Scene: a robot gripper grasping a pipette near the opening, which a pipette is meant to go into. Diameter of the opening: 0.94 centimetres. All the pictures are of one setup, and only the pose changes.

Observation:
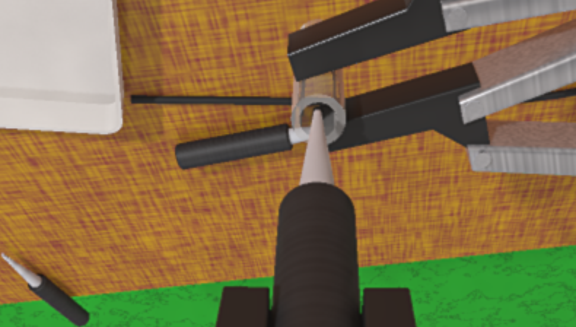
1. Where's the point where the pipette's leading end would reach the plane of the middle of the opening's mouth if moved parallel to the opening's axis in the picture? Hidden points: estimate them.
(317, 101)

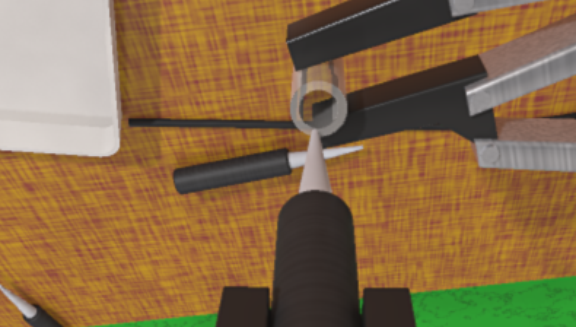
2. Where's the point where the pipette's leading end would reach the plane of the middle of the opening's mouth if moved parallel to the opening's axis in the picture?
(315, 132)
